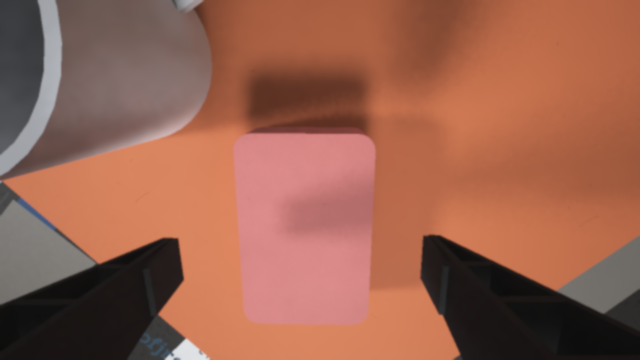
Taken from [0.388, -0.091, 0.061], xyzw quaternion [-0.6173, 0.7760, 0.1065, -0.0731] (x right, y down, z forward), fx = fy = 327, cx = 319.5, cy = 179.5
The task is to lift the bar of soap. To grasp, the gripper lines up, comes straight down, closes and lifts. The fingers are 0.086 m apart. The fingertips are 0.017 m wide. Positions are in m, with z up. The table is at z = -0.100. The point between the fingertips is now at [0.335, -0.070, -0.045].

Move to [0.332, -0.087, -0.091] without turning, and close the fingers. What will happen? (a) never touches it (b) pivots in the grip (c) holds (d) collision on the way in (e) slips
d

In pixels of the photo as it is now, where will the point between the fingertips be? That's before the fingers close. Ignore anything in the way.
[343, 210]

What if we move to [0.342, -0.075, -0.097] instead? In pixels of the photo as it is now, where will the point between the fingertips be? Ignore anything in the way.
[314, 192]

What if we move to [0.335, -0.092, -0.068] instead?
[355, 221]
